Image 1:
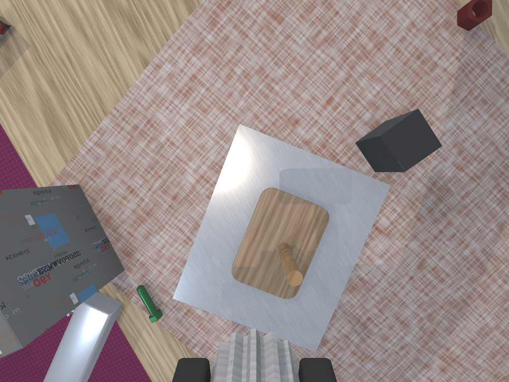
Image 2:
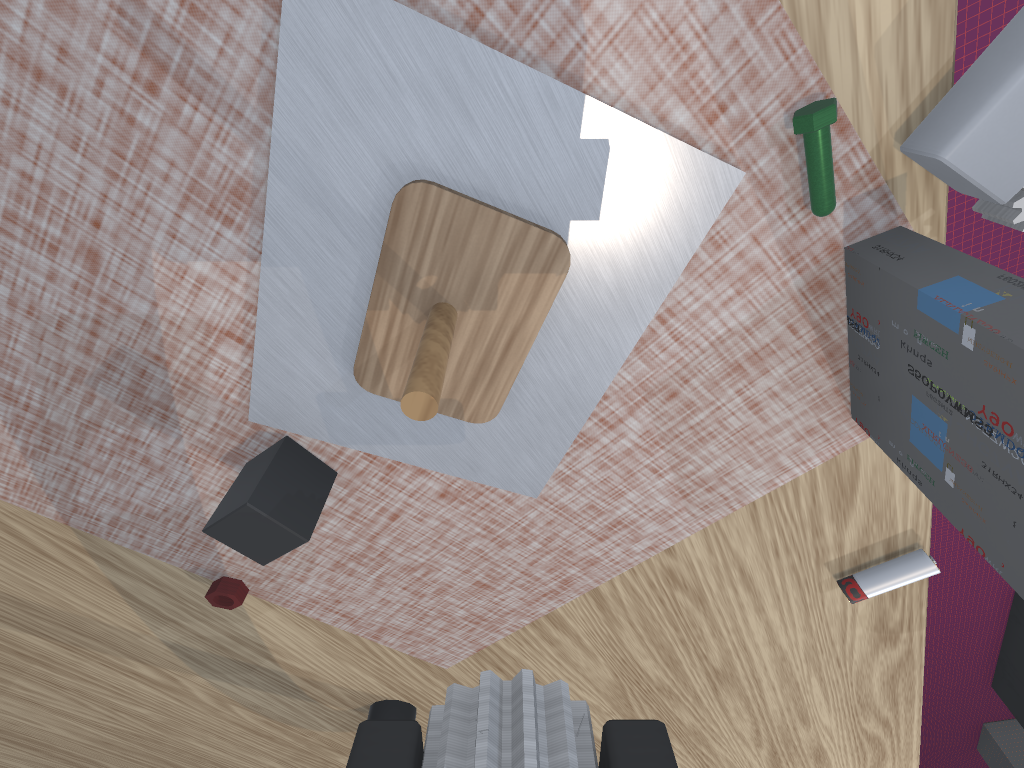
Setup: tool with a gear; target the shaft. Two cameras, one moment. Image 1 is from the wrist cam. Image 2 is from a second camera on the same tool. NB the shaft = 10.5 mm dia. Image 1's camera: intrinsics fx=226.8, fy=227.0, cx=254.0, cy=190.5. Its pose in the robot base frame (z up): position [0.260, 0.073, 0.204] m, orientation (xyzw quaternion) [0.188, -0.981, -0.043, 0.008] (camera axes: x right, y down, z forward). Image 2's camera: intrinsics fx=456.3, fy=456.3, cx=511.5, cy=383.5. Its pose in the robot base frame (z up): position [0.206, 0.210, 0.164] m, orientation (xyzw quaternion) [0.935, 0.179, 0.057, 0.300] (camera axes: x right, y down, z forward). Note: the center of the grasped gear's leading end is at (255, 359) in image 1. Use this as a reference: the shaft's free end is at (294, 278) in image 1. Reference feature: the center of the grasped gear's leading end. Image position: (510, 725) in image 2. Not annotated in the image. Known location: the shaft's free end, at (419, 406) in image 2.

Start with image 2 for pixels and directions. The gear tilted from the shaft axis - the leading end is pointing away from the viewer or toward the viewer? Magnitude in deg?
away, 14 degrees
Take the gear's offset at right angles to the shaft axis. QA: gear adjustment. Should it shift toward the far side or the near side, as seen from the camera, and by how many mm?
Near side, 4.1 mm
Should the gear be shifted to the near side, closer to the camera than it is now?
Yes
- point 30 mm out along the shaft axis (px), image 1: (305, 306)
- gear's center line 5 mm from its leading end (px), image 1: (255, 376)
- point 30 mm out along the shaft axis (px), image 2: (397, 489)
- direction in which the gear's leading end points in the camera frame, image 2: [0.00, -0.37, 0.93]
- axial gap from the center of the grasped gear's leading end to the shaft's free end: 71.9 mm
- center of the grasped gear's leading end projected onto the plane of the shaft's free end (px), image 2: (511, 428)
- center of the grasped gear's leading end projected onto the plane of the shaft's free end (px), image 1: (254, 265)
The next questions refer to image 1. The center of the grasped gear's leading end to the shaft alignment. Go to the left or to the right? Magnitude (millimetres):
right, 23.4 mm
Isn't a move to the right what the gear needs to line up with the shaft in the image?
Yes
